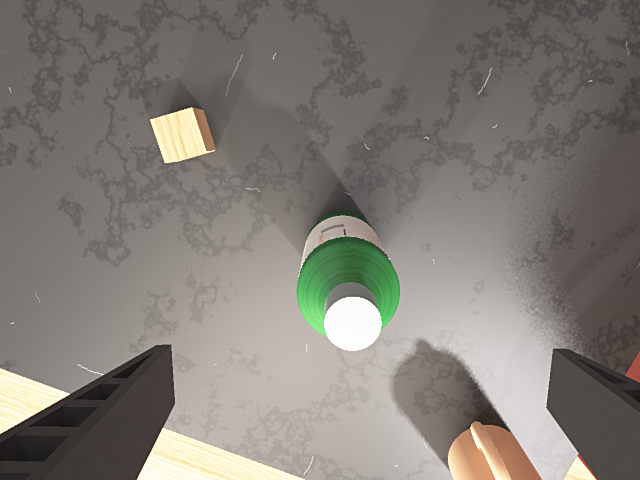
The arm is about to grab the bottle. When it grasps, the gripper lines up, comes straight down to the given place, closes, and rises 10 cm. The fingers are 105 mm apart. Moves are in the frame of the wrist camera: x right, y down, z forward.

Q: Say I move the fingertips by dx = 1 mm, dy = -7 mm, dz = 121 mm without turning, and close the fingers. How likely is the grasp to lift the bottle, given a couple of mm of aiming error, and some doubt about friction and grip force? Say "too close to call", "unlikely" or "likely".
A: likely

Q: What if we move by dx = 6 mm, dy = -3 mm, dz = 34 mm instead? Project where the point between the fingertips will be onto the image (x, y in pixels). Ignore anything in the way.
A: [368, 340]

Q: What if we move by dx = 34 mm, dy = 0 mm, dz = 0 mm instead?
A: [480, 376]

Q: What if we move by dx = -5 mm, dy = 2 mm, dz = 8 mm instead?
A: [341, 375]

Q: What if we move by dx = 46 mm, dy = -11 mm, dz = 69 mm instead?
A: [453, 303]

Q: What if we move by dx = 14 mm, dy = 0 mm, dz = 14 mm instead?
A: [401, 363]

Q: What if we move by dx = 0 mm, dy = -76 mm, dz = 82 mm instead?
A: [344, 157]

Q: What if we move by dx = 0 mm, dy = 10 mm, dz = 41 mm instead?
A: [350, 371]

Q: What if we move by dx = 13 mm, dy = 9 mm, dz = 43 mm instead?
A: [384, 366]
